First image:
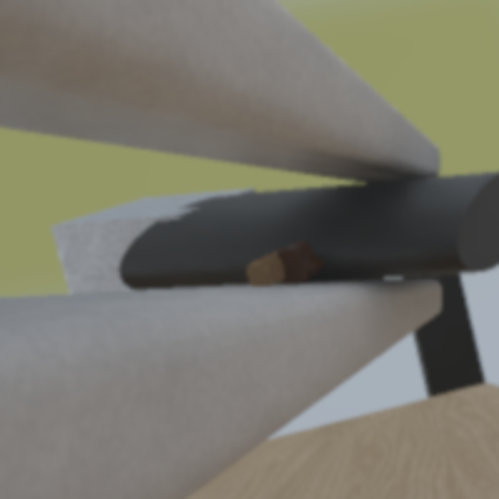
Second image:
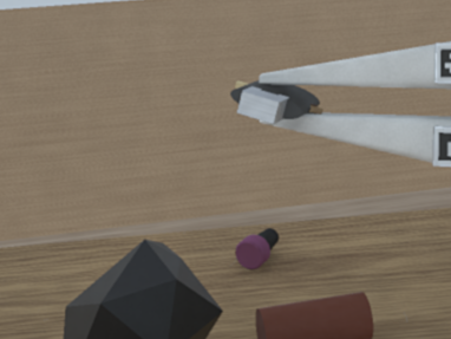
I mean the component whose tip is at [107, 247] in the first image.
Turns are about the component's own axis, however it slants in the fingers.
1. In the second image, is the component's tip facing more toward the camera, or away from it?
toward

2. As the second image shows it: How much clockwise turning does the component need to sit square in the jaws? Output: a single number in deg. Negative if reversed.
-15
